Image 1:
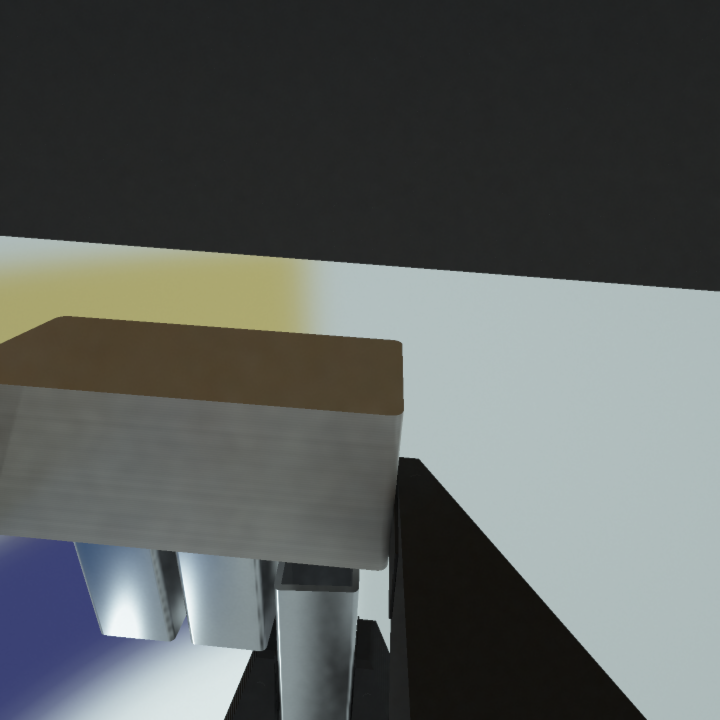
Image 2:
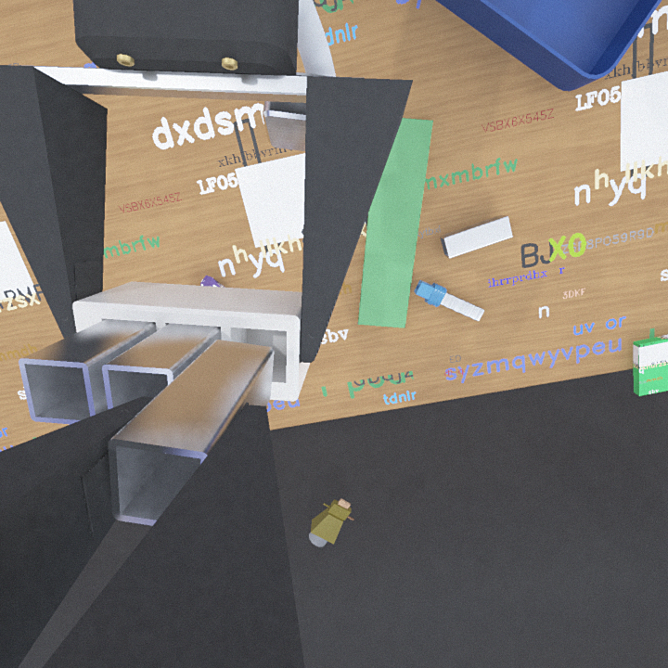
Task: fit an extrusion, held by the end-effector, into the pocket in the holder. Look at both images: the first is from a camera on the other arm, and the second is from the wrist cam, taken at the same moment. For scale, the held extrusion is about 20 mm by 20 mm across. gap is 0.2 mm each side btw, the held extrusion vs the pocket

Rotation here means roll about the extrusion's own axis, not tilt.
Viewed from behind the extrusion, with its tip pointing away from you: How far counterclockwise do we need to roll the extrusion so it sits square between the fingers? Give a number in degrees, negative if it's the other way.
4
